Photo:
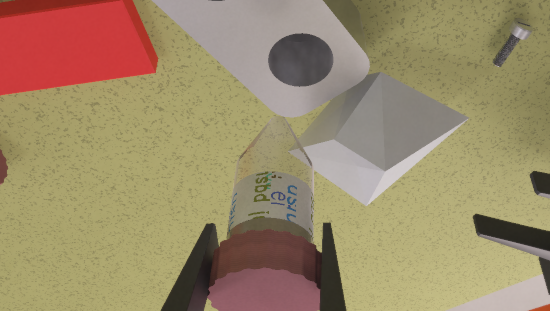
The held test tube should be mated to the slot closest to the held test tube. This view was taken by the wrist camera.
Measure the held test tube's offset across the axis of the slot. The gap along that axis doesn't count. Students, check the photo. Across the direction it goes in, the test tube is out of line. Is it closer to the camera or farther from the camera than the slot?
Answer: Closer
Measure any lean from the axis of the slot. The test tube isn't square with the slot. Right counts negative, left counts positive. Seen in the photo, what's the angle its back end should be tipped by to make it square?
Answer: -4°
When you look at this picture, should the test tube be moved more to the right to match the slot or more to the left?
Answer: right
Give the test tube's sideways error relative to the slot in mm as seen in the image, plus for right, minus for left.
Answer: -9.1 mm
